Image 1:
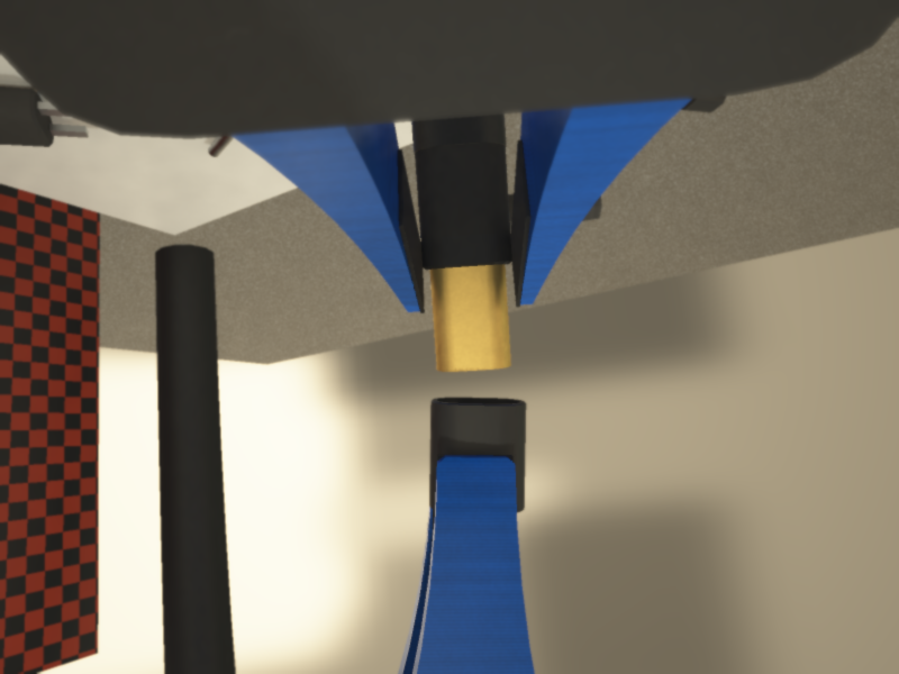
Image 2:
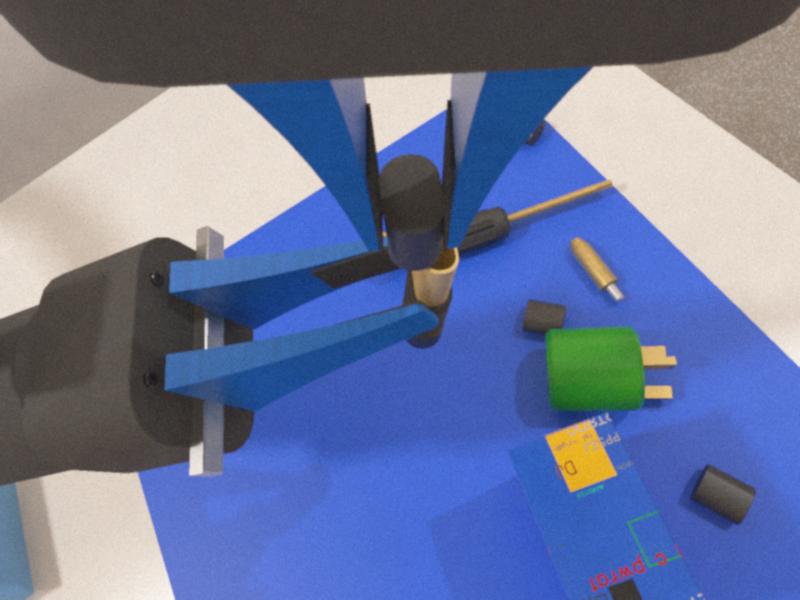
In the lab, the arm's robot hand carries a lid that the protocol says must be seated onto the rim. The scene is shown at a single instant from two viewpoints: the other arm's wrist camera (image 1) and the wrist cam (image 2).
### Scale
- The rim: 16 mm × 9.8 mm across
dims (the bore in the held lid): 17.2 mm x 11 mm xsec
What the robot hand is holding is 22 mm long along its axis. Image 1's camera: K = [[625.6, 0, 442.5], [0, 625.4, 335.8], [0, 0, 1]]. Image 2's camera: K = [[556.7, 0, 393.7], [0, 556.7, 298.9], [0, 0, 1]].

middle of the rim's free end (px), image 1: (473, 367)
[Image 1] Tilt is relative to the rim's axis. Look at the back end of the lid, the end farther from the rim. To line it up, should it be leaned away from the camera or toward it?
Away
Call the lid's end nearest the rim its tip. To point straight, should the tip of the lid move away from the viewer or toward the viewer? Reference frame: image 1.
toward
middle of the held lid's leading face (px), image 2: (413, 235)
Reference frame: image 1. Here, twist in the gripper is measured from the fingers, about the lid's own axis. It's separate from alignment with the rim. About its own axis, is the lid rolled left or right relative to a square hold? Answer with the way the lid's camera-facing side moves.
left
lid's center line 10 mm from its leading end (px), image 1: (477, 448)
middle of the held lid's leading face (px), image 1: (478, 400)
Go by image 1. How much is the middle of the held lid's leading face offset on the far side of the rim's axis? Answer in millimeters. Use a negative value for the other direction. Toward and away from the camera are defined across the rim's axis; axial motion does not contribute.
-7.0
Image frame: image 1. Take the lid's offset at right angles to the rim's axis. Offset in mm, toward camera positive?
7.0 mm
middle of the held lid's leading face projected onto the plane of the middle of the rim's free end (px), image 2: (411, 247)
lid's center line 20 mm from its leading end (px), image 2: (411, 196)
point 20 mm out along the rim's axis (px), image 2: (447, 204)
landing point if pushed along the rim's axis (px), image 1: (476, 371)
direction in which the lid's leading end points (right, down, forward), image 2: [0.05, 0.32, 0.95]
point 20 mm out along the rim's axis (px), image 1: (479, 457)
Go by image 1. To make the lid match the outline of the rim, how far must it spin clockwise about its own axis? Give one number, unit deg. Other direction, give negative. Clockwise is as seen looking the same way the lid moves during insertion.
0
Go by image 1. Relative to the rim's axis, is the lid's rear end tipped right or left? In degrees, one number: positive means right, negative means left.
-5
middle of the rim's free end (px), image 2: (437, 246)
